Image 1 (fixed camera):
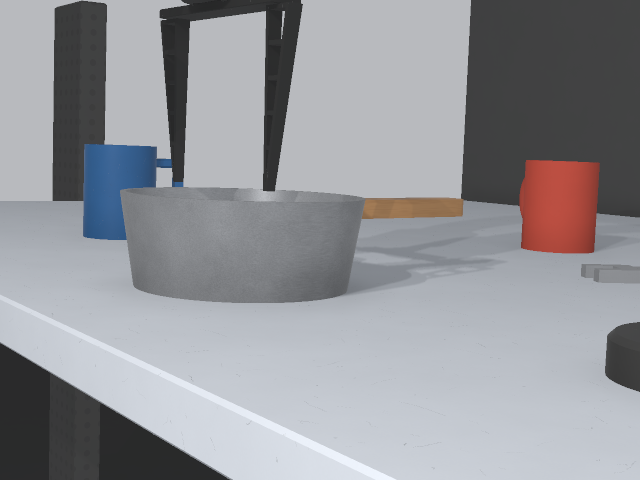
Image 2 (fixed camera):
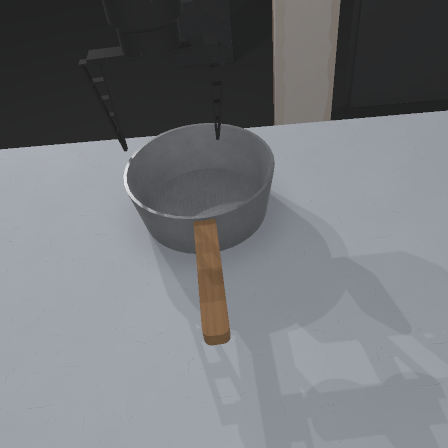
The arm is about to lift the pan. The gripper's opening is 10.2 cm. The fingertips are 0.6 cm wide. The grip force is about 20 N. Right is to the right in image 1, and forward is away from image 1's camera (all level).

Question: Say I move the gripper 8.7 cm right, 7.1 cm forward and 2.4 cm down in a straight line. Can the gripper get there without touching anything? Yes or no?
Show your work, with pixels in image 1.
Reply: Path of the gripper's tip: (220, 186) to (352, 219)
Height above the table: 7.0 cm to 4.7 cm
After 3.4 cm, a finger hits the pan at (306, 202).
Answer: No
